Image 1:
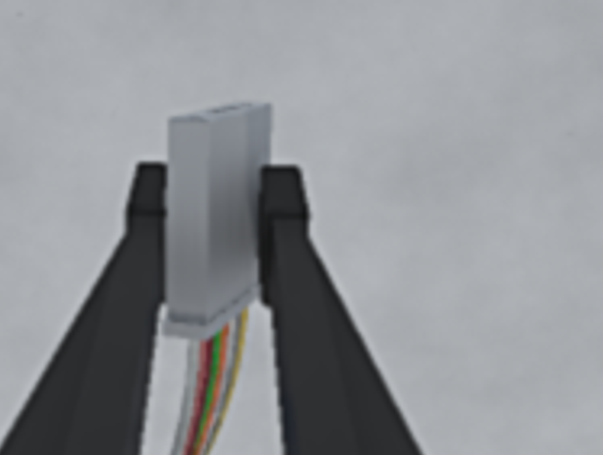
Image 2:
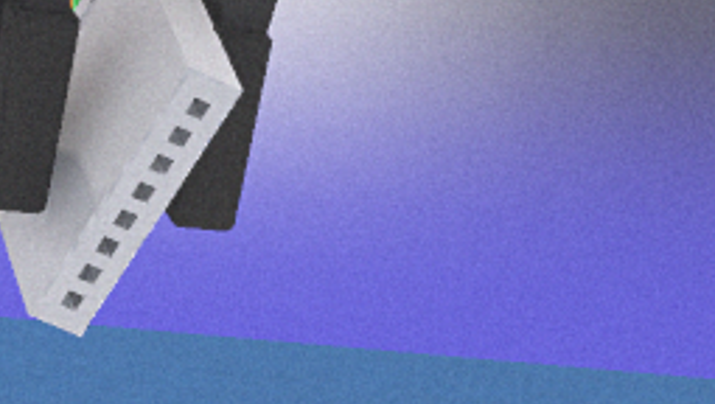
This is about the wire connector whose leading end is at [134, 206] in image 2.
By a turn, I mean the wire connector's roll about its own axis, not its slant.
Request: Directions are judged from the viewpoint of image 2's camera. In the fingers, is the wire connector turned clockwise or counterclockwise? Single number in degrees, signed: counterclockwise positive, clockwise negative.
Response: -19.1

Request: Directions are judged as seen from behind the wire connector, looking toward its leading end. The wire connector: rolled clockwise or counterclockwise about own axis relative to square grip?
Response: Counterclockwise
